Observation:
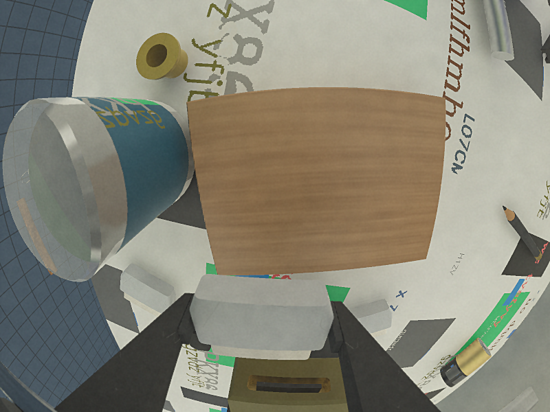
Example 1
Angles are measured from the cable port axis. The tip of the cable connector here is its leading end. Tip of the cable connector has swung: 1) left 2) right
2
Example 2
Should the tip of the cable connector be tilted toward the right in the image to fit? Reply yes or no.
no
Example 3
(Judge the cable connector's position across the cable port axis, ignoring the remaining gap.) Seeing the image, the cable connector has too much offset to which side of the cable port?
The left
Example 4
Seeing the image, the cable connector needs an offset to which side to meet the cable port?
The right
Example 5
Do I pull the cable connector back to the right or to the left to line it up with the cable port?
right
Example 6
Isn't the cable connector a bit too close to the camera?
No
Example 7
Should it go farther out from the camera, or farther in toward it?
Farther in toward the camera, 2 mm.
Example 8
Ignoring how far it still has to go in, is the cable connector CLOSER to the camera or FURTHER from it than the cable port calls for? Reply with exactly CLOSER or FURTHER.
FURTHER
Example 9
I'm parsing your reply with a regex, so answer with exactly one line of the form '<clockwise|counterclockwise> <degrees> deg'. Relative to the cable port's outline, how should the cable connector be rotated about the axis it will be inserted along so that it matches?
clockwise 2 deg
